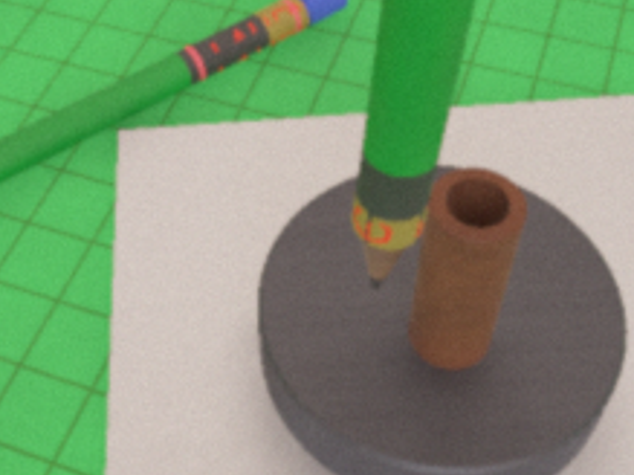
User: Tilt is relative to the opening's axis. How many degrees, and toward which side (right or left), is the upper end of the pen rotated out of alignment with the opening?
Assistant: 2.6° to the right

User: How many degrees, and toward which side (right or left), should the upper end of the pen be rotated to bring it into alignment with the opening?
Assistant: 2.6° to the left

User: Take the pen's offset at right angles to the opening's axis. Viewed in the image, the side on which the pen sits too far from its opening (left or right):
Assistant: Left

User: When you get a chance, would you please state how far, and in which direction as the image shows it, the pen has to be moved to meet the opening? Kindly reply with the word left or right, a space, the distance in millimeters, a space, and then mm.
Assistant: right 13.9 mm

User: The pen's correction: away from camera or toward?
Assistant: Away from the camera.

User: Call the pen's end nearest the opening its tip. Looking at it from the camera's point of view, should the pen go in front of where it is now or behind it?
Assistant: behind
